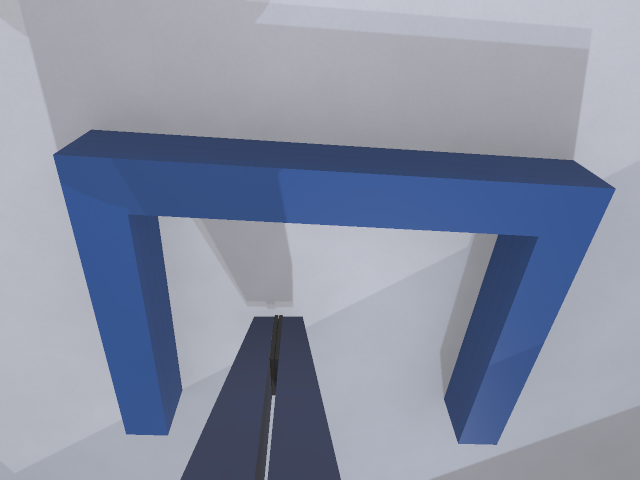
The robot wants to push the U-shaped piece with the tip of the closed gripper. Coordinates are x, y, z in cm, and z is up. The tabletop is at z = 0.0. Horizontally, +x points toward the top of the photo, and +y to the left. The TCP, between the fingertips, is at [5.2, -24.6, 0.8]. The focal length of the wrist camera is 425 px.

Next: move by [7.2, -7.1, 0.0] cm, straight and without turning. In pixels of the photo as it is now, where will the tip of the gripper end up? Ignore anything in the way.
[543, 119]

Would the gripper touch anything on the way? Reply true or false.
true
